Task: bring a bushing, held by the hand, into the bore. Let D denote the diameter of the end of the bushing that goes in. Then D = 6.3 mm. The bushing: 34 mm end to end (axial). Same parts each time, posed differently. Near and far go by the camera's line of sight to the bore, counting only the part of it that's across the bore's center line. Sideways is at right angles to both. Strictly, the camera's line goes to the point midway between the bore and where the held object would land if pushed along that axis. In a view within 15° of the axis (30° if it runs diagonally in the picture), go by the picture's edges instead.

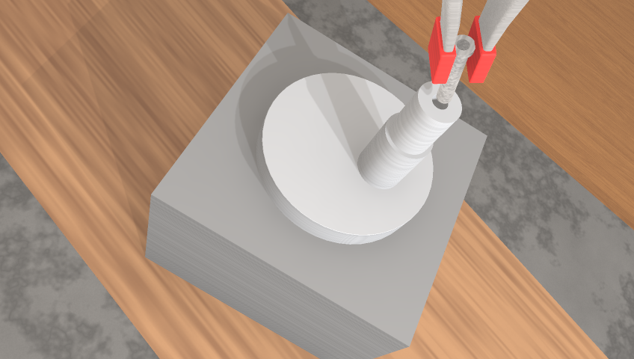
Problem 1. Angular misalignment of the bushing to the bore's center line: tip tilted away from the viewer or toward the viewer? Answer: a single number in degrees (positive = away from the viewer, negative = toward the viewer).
14
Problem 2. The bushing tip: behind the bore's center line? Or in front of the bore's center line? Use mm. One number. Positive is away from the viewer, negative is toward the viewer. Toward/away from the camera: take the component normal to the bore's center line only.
-1
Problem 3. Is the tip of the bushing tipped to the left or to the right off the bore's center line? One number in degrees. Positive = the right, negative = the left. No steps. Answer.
12
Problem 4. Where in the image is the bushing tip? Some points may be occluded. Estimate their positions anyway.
[444, 96]

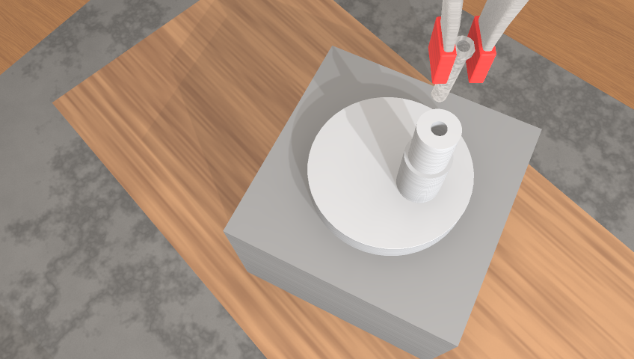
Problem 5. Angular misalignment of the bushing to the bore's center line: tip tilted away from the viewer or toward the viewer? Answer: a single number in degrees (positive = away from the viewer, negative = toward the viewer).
1
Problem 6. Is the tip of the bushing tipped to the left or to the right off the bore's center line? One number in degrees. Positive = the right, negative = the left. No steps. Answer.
-4
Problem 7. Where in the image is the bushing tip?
[438, 95]

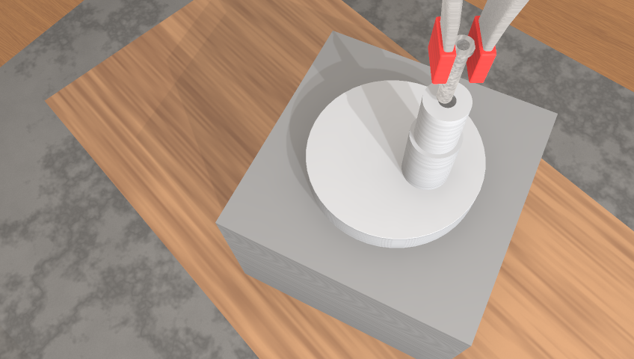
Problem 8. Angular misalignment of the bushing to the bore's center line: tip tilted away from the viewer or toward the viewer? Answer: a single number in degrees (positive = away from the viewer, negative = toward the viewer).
2
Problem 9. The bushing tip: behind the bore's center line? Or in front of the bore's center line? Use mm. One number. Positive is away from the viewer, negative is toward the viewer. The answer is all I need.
-1
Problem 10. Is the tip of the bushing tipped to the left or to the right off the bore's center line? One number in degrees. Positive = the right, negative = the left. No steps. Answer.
-2
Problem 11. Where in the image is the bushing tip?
[444, 96]

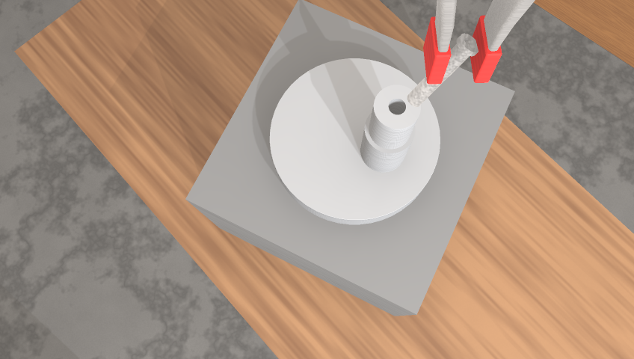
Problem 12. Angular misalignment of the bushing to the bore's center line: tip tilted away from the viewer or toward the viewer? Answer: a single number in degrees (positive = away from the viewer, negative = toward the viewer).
-27
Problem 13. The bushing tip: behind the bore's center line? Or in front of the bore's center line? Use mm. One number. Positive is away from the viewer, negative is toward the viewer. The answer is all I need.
-2
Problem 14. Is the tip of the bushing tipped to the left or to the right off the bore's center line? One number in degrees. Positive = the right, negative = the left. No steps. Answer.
-20
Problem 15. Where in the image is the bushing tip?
[413, 100]

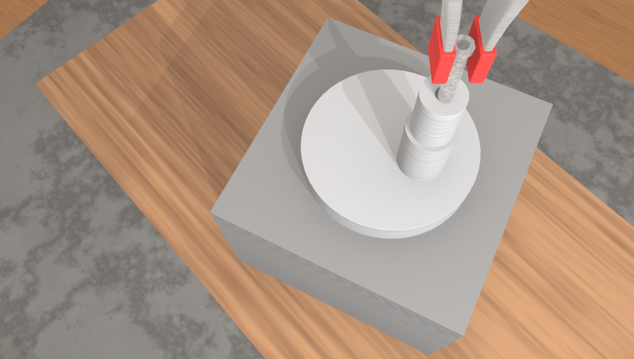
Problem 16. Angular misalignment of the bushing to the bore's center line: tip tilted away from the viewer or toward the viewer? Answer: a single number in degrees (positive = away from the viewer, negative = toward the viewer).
0
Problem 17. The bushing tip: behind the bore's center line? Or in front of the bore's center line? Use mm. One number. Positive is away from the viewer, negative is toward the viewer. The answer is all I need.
-1
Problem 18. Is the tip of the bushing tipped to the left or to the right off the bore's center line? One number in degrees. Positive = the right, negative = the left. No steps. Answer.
1
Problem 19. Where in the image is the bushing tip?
[445, 97]

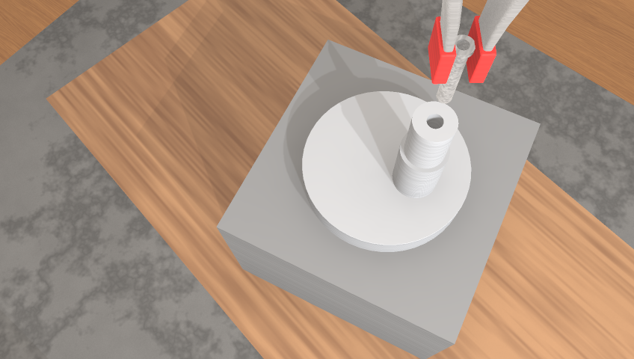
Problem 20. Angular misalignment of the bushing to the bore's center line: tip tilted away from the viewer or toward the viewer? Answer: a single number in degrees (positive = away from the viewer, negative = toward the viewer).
0
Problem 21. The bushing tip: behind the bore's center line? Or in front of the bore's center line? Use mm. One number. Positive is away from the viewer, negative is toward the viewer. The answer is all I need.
0
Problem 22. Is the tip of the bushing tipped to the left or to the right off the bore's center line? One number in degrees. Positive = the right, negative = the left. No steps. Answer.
0
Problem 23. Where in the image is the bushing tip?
[444, 96]

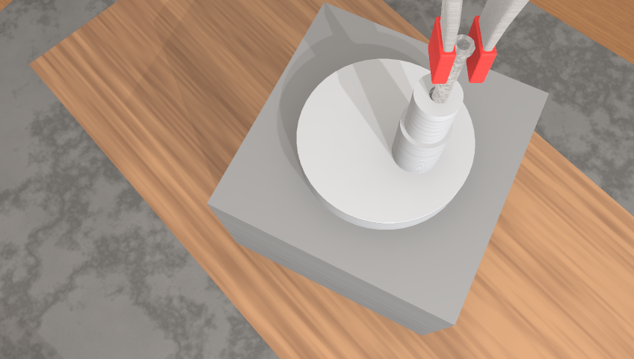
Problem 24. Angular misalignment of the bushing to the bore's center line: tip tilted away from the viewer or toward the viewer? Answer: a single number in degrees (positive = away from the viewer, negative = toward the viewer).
-6
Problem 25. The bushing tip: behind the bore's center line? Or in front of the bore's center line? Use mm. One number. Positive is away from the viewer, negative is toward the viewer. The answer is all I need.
-2
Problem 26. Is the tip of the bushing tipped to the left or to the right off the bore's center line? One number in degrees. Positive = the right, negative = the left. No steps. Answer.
-1
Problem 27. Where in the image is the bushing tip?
[439, 97]
